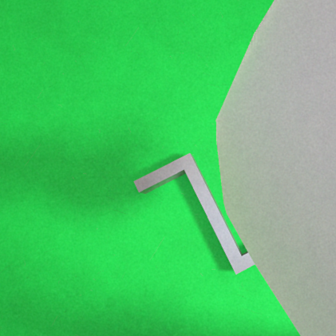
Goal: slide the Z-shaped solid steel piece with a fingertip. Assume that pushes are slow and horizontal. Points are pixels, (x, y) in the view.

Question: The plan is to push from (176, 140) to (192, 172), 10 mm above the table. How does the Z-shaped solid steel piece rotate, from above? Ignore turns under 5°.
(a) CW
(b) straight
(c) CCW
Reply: b
